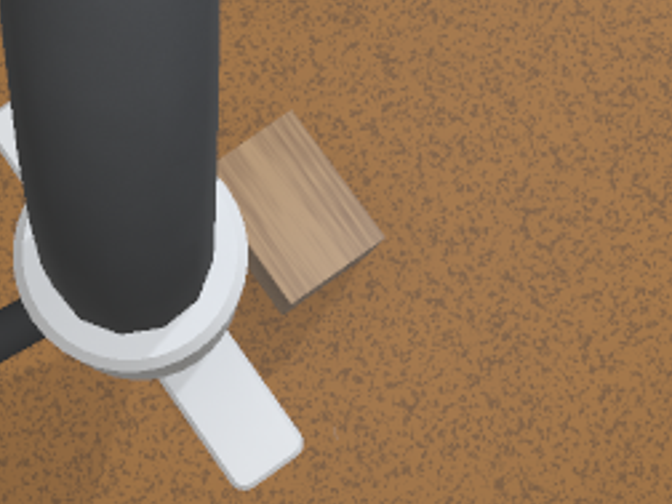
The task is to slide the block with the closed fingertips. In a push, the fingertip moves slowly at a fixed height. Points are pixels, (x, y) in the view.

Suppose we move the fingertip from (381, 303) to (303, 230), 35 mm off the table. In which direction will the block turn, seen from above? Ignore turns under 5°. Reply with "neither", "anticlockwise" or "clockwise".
neither
